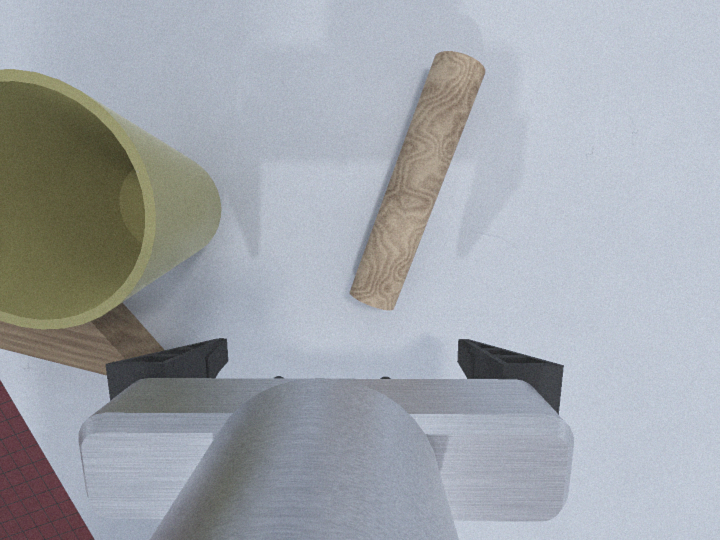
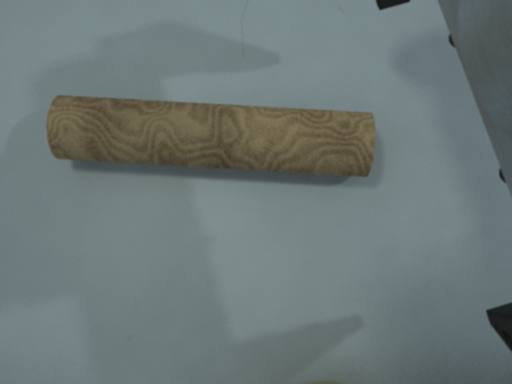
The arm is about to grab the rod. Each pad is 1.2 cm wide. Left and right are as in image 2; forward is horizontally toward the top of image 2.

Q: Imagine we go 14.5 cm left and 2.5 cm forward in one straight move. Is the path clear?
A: Yes.
